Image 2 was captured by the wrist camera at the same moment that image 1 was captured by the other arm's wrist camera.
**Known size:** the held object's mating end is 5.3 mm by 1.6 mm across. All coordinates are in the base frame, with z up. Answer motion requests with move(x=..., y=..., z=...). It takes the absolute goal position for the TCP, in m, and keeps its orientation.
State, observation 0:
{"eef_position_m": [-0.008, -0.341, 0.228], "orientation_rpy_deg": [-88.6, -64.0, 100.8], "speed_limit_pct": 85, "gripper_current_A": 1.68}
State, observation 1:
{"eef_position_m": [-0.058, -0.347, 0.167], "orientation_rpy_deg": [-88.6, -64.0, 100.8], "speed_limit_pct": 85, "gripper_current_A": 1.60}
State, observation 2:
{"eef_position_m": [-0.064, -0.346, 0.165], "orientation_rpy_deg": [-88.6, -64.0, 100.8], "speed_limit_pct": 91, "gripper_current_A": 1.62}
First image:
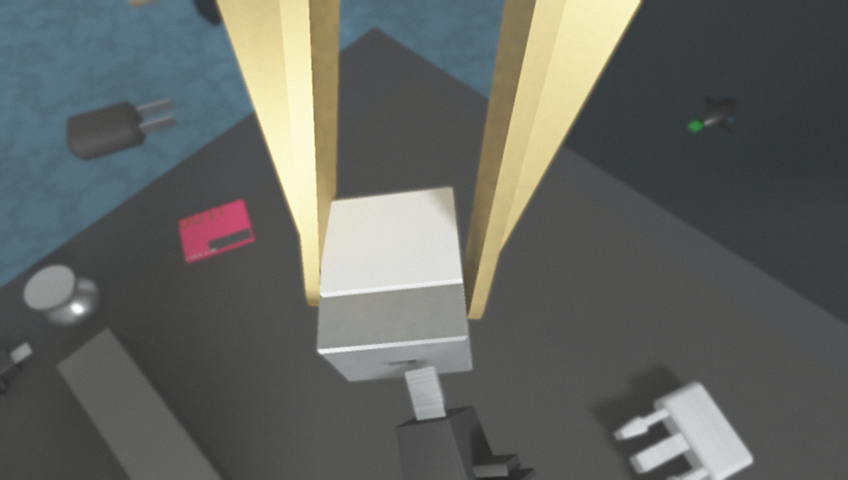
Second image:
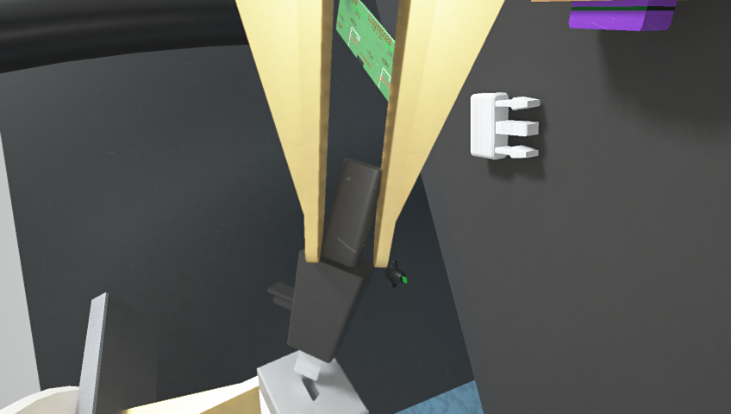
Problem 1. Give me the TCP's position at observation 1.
[-0.058, -0.347, 0.167]
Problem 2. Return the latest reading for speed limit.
91%
